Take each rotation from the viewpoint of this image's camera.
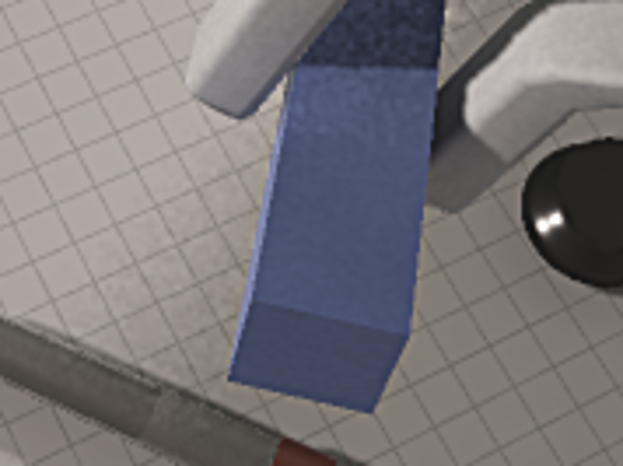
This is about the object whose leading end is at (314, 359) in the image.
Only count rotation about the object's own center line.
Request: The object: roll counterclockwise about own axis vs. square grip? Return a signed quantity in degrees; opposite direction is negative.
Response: 17.9
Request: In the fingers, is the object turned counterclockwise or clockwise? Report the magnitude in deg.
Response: counterclockwise, 17.9°
